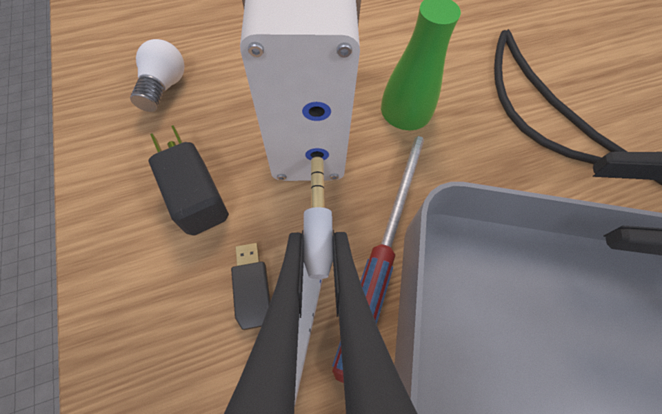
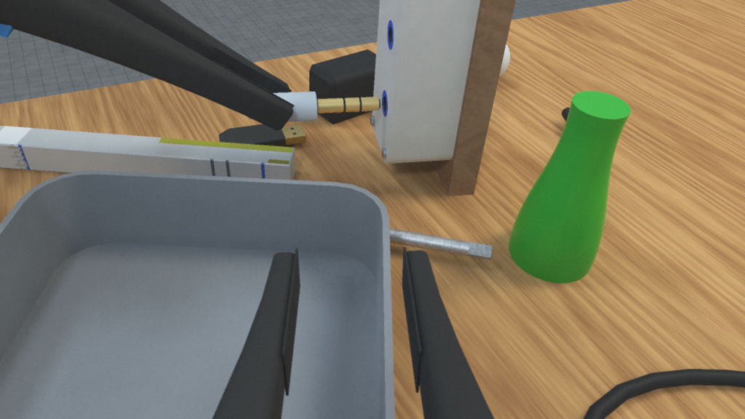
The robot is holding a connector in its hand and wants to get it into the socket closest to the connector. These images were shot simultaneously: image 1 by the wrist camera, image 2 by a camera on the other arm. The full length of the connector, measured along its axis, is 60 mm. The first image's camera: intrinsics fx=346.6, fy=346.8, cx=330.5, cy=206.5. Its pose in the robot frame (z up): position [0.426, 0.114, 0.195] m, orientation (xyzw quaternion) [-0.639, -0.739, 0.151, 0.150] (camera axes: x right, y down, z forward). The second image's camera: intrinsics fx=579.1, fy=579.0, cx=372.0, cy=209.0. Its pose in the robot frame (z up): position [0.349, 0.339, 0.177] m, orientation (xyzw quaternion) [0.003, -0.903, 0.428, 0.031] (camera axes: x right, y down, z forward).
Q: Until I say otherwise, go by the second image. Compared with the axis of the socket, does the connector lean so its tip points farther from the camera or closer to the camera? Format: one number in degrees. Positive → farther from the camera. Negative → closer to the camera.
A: 0
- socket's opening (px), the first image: (317, 154)
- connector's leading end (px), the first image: (317, 159)
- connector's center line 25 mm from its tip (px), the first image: (317, 203)
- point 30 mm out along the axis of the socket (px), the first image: (317, 208)
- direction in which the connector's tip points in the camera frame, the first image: [-0.03, -0.91, 0.41]
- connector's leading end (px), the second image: (379, 103)
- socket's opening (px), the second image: (384, 103)
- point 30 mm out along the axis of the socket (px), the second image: (321, 106)
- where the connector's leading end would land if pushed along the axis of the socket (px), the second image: (384, 103)
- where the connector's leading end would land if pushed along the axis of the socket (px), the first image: (317, 154)
